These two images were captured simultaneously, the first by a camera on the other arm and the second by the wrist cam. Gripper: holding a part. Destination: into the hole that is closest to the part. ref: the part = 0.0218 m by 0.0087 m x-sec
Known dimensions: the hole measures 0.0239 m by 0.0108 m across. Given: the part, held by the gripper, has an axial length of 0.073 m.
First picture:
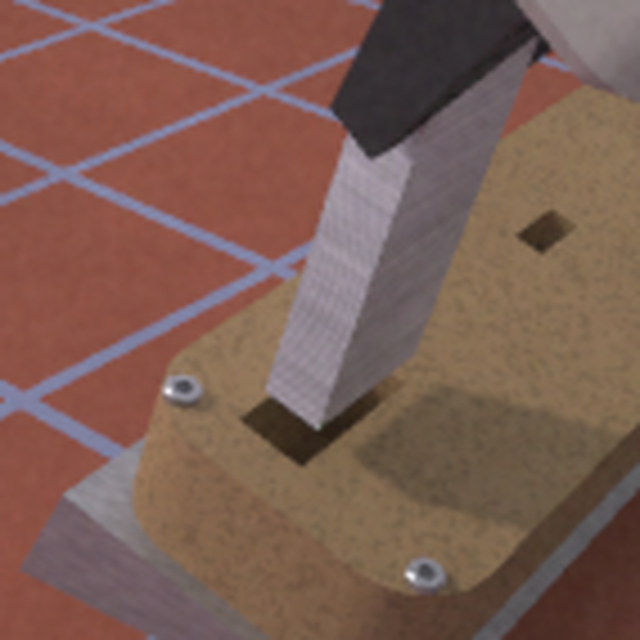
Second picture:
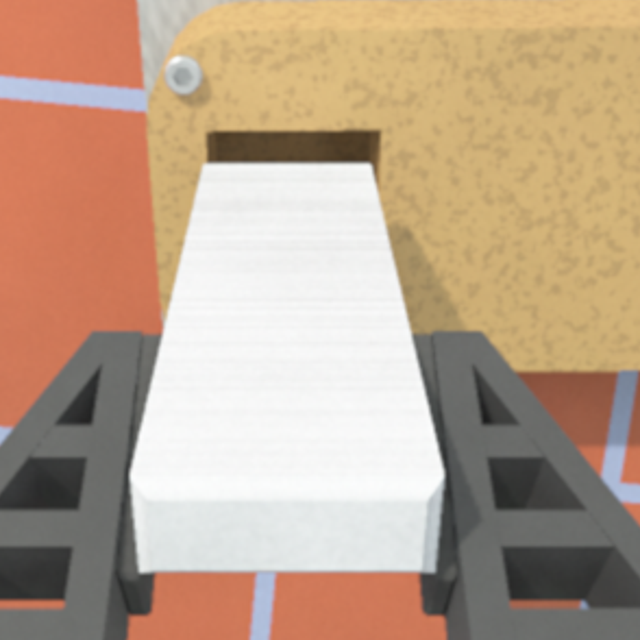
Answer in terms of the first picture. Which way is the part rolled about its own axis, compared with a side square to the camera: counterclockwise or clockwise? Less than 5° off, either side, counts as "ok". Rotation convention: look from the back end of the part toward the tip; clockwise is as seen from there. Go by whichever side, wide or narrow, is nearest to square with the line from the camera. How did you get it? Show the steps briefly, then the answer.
Across its tip, its midline runs from [321, 365] to [358, 391]
Square to the camera, that would run from [317, 370] to [362, 386]
So it's rolled about 24° clockwise
Final answer: Clockwise
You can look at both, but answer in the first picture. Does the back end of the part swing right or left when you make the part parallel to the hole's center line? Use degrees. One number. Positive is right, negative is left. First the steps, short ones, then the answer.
Tip at [340, 378]
30 mm back along its center line: [402, 204]
If it were straight, that would be at [405, 206]
The difference has a component of 3.2 px left
At about 8.32 px/mm, that's 3.2 / 8.32 = 0.4 mm
Its back end leans asin(0.4 / 30) = 1° that way, so its tip points right
Final answer: 1
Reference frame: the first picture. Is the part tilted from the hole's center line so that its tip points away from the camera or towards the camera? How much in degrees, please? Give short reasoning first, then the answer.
Tip at [340, 378]
30 mm back along its center line: [402, 204]
If it were straight, that would be at [405, 206]
The difference has a component of 0.9 px away from the camera
At about 4.89 px/mm, that's 0.9 / 4.89 = 0.2 mm
Its back end leans asin(0.2 / 30) = 0° that way
Final answer: 0°
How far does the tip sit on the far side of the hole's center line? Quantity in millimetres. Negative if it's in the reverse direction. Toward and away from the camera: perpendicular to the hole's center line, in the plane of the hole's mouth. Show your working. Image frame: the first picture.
The first picture: tip at [340, 378], hole at [324, 401]
The second picture: tip at [286, 193], hole at [293, 169]
Let g be the gap along the axis, d the offset away from the first picture's camera, and s the offset to the right in the first picture
s ≈ 0.8 mm
In the first picture it looks 3.5 mm out along the axis: 0.73 g + 0.69 d = 3.5
In the second picture it looks -1.0 mm across the axis (right is positive): 0.92 d + 0.38 s = -1.0
Solving: g = 6.1 mm, d = -1.4 mm
Final answer: -1.4
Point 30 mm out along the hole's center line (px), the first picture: [386, 235]
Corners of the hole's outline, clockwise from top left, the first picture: [237, 419], [345, 340], [405, 384], [301, 468]
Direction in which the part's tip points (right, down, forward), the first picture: [-0.29, 0.74, 0.60]
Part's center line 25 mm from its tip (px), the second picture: [287, 267]
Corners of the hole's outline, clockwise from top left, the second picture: [205, 131], [381, 129], [378, 205], [209, 207]
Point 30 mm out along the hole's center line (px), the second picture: [295, 255]
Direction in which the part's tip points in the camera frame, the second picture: [0.00, -0.49, 0.87]
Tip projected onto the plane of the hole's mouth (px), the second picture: [287, 178]
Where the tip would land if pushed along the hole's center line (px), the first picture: [327, 410]
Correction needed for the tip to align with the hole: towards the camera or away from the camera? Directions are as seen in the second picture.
Towards
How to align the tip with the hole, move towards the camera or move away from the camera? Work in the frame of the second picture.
Towards
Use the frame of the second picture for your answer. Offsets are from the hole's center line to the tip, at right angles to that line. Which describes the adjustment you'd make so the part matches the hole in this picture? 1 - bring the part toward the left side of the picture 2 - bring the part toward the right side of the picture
2
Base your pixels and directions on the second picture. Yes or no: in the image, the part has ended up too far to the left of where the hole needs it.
Yes
